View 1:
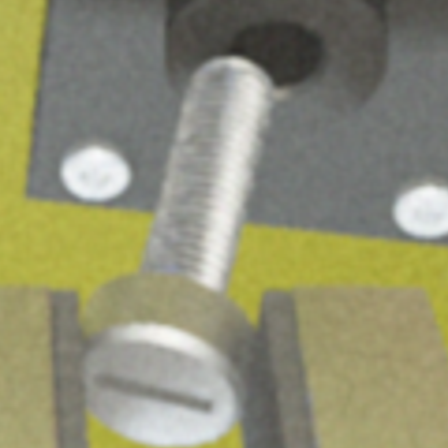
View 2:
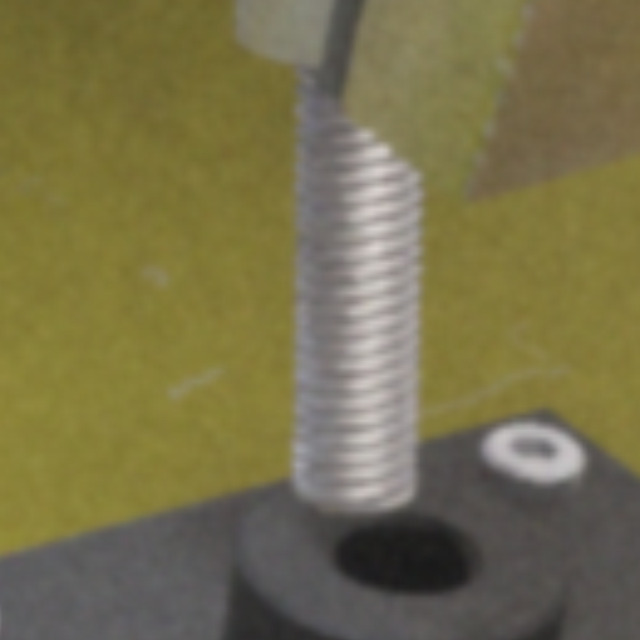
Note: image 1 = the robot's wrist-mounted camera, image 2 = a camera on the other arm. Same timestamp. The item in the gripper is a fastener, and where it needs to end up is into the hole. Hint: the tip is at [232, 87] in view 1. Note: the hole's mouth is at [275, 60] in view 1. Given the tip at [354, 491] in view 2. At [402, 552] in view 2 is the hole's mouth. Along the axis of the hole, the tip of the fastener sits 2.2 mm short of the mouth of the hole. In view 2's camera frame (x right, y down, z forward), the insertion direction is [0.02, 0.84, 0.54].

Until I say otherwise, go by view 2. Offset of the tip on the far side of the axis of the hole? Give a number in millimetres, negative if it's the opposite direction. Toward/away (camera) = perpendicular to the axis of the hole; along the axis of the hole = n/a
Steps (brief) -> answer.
View 2: tip at [354, 491], hole at [402, 552]
View 1: tip at [232, 87], hole at [275, 60]
Let g be the gap along the axis, d the offset away from view 2's camera, and s the offset to the right in view 2
s ≈ -2.7 mm
In view 2 it looks 2.7 mm out along the axis: 0.84 g + 0.54 d = 2.7
In view 1 it looks 1.9 mm out along the axis: 0.68 g - 0.57 d - 0.46 s = 1.9
Solving: g = 2.2 mm, d = 1.5 mm
=> 1.5
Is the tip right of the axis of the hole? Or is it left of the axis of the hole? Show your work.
Tip at [354, 491], hole at [402, 552]
Gap along the axis ≈ 2.2 mm
Pushed straight in, it lands at [349, 528]
Its miss has a component of 56.8 px left
Scale that way ≈ 20.92 px/mm
Offset = 56.8 / 20.92 = 2.7 mm
=> left
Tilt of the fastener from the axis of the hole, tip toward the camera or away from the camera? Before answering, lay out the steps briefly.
Tip at [354, 491]
10 mm back along its center line: [357, 303]
If it were straight, that would be at [379, 315]
The difference has a component of 12.3 px away from the camera
At about 10.19 px/mm, that's 12.3 / 10.19 = 1.2 mm
Its rear end leans asin(1.2 / 10) = 7° that way, so its tip points toward the camera
=> toward
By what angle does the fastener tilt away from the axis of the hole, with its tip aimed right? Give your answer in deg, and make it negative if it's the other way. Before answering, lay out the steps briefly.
Tip at [354, 491]
10 mm back along its center line: [357, 303]
If it were straight, that would be at [379, 315]
The difference has a component of 24.4 px left
At about 21.42 px/mm, that's 24.4 / 21.42 = 1.1 mm
Its rear end leans asin(1.1 / 10) = 6° that way, so its tip points right
=> 6
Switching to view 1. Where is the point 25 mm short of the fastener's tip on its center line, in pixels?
[166, 346]
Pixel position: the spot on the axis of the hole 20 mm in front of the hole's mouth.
[278, 266]
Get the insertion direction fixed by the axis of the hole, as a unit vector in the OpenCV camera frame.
[0.10, -0.73, 0.68]
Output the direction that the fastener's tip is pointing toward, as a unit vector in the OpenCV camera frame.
[0.27, -0.71, 0.65]
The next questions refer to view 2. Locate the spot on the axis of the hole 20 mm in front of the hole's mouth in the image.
[458, 193]
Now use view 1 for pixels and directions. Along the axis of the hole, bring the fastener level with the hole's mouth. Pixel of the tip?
[232, 67]
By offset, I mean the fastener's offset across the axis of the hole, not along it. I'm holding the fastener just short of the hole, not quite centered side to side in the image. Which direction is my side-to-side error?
Leftward.
